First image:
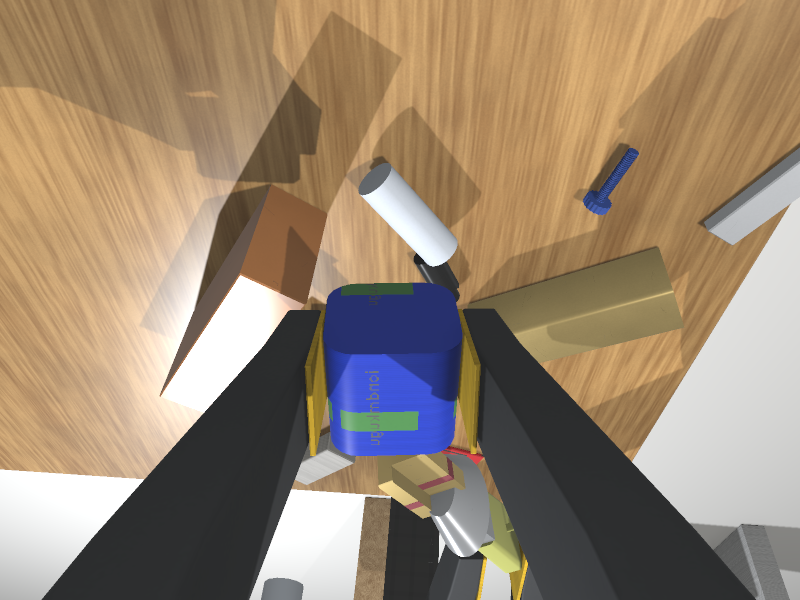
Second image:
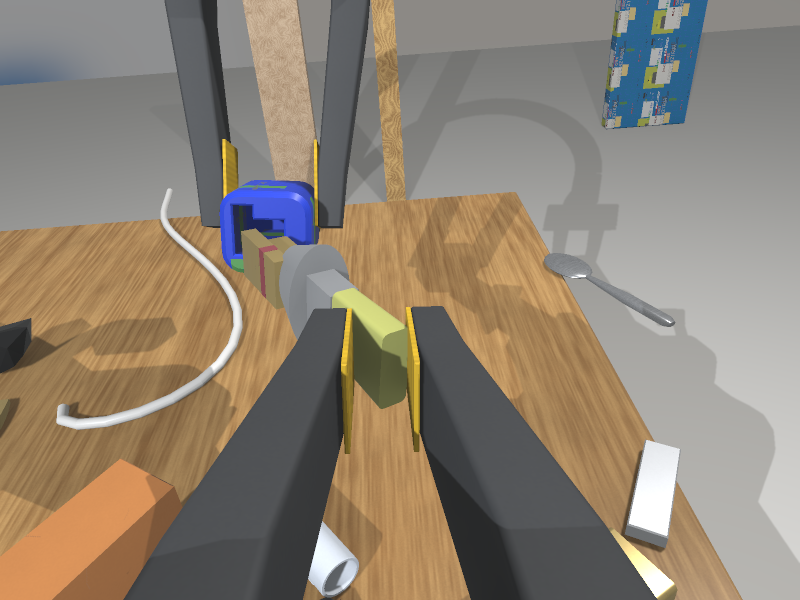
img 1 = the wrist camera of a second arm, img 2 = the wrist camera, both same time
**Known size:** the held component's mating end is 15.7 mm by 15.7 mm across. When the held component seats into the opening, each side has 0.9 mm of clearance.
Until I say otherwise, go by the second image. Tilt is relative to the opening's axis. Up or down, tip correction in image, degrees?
Down 12°
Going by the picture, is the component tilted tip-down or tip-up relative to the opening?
tip-up
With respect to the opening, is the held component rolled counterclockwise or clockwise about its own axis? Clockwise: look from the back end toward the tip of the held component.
counterclockwise
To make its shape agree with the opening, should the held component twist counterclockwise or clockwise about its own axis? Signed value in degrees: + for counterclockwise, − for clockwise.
-2
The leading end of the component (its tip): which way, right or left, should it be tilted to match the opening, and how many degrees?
Right, 32°
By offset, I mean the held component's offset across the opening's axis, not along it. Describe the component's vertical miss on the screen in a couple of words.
Too far down
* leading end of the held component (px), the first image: (399, 453)
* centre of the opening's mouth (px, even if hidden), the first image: (383, 421)
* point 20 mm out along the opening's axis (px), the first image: (384, 471)
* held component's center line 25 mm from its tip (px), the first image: (440, 486)
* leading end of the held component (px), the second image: (264, 248)
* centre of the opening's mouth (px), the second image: (258, 230)
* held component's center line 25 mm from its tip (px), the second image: (298, 279)
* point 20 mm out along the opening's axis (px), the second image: (247, 243)
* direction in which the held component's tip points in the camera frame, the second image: [-0.57, -0.44, 0.70]
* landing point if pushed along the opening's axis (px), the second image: (271, 238)
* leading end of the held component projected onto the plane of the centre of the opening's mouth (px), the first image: (399, 414)
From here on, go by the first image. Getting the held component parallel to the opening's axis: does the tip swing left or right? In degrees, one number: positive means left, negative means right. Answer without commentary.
-32
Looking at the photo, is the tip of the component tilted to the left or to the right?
To the left.
